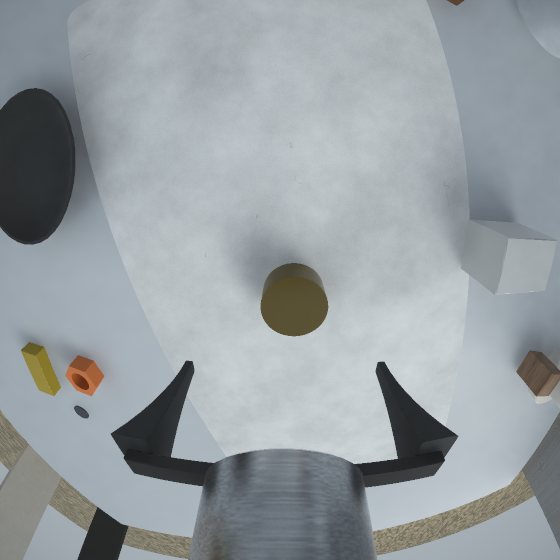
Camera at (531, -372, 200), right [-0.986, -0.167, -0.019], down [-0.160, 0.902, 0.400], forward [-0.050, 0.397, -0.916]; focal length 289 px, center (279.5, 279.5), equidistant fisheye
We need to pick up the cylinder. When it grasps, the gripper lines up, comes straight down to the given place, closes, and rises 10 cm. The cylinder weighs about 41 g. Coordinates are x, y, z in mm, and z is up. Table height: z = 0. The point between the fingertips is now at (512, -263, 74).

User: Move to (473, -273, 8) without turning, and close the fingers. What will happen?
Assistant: A finger hits the cylinder on the way in.

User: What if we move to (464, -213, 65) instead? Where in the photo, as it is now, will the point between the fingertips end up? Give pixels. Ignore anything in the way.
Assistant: (338, 418)

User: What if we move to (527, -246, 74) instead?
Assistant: (255, 386)

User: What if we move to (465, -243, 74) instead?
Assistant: (351, 400)

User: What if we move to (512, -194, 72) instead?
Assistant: (268, 434)

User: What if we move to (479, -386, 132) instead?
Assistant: (486, 163)

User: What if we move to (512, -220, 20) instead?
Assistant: (275, 364)

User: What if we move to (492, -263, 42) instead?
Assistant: (315, 341)

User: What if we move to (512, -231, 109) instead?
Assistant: (274, 450)
